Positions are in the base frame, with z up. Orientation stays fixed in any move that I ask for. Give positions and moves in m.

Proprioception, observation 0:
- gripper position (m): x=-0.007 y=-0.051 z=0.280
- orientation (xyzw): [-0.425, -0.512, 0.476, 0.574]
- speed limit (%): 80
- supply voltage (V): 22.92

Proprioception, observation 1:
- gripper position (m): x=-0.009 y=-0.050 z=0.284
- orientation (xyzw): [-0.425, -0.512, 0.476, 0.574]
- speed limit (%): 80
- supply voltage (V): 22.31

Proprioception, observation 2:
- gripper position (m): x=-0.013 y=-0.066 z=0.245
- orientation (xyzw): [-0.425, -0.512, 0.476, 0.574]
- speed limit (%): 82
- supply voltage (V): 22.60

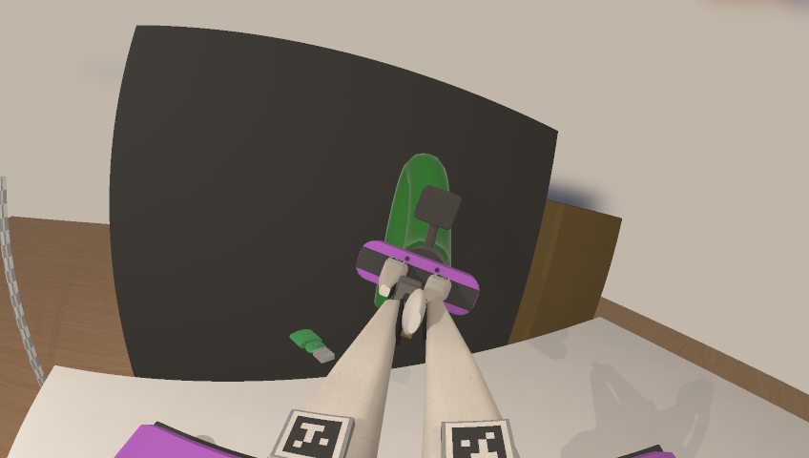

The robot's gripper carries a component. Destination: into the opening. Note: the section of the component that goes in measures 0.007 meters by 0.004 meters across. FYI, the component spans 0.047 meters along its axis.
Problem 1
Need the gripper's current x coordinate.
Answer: -0.013

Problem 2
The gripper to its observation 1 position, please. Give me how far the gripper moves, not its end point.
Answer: x=0.004 y=0.016 z=0.039

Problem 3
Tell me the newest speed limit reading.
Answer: 82%

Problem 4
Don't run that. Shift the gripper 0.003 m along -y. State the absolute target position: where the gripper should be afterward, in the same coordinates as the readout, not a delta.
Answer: x=-0.013 y=-0.069 z=0.245
